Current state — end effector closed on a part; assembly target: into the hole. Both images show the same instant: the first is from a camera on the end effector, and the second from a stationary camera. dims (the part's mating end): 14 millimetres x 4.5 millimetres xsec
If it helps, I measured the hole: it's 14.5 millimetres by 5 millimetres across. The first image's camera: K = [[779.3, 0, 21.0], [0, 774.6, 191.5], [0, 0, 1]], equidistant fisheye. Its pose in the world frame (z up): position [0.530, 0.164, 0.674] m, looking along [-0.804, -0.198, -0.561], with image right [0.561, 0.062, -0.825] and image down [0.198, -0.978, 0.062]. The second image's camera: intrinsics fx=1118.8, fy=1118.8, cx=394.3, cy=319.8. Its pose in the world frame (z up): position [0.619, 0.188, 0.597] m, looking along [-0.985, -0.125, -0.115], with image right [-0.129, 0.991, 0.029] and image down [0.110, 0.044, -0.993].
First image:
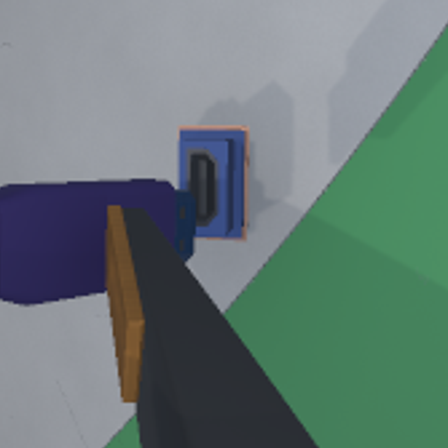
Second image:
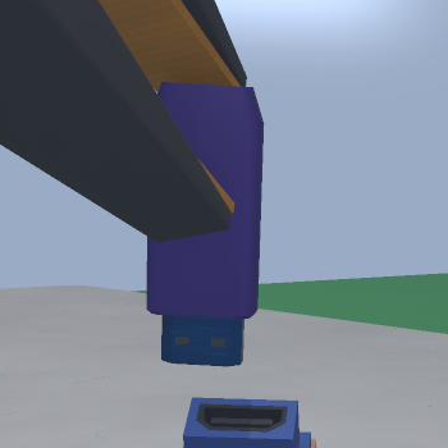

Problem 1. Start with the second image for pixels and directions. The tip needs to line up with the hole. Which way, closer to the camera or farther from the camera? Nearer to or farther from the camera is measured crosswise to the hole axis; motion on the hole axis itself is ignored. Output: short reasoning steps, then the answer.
Tip at [201, 362], hole at [241, 418]
Gap along the axis ≈ 12.5 mm
Pushed straight in, it lands at [207, 414]
Its miss has a component of 7.2 px farther from the camera
Scale that way ≈ 3.76 px/mm
Offset = 7.2 / 3.76 = 1.9 mm
Final answer: Closer
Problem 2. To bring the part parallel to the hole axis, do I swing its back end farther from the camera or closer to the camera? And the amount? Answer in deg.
Closer, 26 degrees
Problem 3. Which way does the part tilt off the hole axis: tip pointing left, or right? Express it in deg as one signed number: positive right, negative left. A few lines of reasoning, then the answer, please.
Tip at [201, 362]
30 mm back along its center line: [205, 191]
If it were straight, that would be at [185, 219]
The difference has a component of 22.5 px right
At about 6.16 px/mm, that's 22.5 / 6.16 = 3.7 mm
Its back end leans asin(3.7 / 30) = 7° that way, so its tip points left
Final answer: -7
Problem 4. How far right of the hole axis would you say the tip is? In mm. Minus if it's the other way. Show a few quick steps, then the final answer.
Tip at [201, 362], hole at [241, 418]
Gap along the axis ≈ 12.5 mm
Pushed straight in, it lands at [207, 414]
Its miss has a component of 33.4 px left
Scale that way ≈ 5.55 px/mm
Offset = 33.4 / 5.55 = 6.0 mm
Final answer: -6.0
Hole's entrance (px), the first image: [202, 187]
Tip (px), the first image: [187, 226]
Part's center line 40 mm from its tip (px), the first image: [25, 244]
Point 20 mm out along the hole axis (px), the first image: [182, 197]
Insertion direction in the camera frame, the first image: [0.40, -0.09, 0.91]
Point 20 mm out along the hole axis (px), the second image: [233, 332]
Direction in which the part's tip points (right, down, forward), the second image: [-0.06, 0.98, 0.20]
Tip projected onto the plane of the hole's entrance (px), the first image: [199, 218]
